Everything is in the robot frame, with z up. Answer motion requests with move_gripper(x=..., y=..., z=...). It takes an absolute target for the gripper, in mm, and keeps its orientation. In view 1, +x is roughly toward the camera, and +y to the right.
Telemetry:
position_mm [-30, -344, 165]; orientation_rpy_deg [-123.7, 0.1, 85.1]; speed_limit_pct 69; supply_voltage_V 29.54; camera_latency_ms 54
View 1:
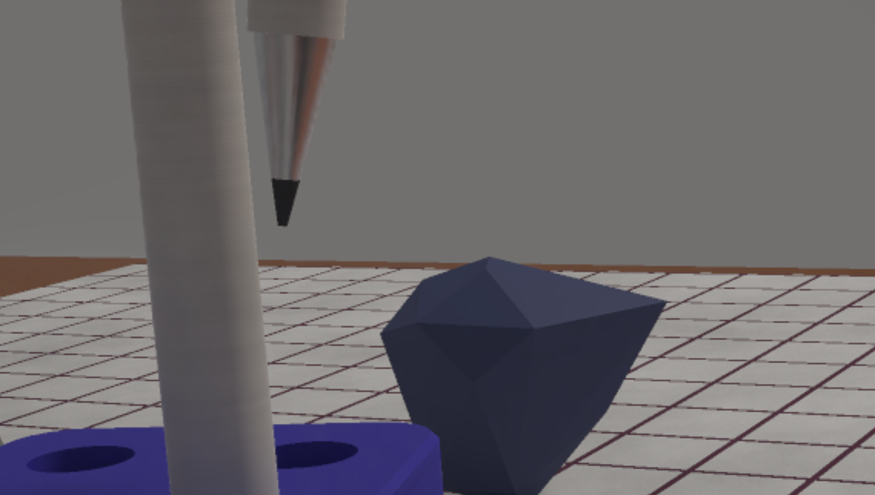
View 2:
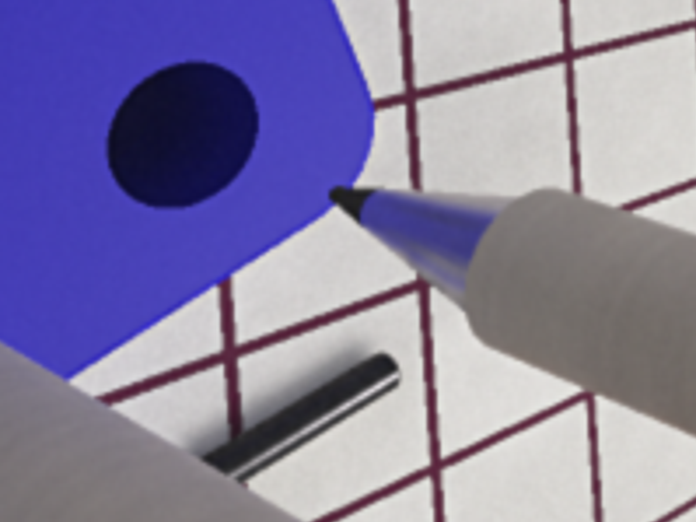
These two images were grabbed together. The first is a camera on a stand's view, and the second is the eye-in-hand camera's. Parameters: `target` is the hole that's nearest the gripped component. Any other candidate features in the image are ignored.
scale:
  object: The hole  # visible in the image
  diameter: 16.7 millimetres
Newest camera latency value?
54 ms

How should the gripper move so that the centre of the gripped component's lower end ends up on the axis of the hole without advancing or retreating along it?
move_gripper(x=-32, y=-344, z=165)

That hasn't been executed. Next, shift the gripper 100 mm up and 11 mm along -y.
move_gripper(x=-30, y=-355, z=265)
